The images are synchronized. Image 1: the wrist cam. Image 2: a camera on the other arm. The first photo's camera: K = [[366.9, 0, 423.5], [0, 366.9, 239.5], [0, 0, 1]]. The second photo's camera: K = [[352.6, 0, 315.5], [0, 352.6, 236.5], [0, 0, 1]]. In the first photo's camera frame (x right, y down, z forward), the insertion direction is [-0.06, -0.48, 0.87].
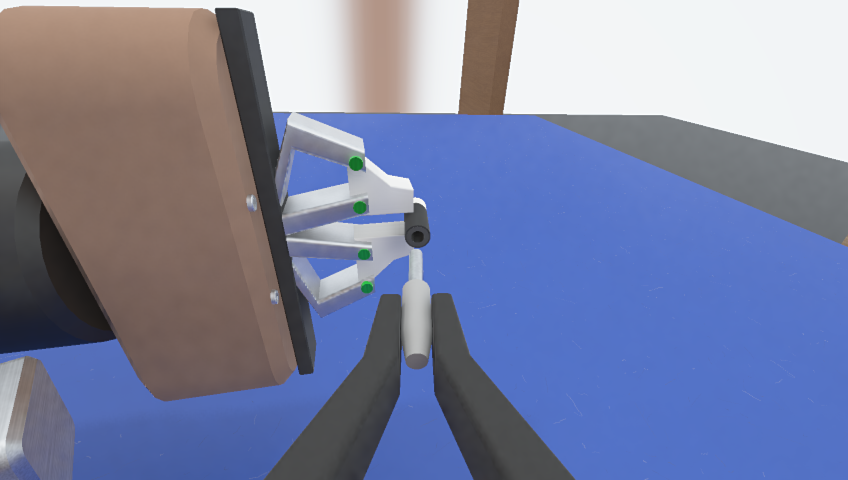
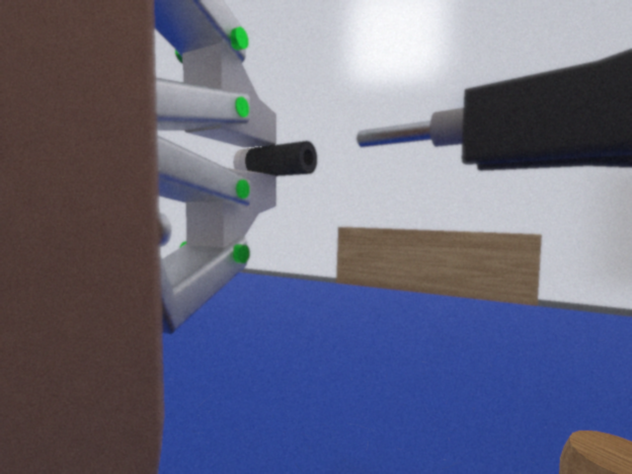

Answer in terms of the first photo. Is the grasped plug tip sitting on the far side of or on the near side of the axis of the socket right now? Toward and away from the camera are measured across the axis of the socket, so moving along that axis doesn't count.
Near side
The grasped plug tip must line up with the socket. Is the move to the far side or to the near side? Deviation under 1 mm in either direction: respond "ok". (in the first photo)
Far side
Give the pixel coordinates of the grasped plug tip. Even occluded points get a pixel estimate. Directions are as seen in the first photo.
(415, 253)
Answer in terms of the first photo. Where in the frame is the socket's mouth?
(417, 236)
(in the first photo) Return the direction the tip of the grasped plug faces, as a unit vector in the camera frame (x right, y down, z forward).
[-0.02, -0.49, 0.87]
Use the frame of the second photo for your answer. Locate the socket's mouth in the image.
(308, 157)
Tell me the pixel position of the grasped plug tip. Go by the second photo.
(359, 139)
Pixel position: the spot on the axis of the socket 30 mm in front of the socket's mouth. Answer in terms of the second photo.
(420, 146)
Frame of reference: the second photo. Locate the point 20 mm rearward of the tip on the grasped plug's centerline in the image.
(445, 128)
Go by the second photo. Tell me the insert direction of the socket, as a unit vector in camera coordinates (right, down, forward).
[-0.83, -0.05, 0.56]
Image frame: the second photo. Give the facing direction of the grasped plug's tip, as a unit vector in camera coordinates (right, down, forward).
[-0.80, -0.05, 0.59]
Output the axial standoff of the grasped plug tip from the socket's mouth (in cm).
1.56 cm
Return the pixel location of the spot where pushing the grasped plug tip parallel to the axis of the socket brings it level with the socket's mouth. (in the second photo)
(305, 145)
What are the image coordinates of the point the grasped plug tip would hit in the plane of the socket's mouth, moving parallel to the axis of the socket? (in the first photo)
(413, 229)
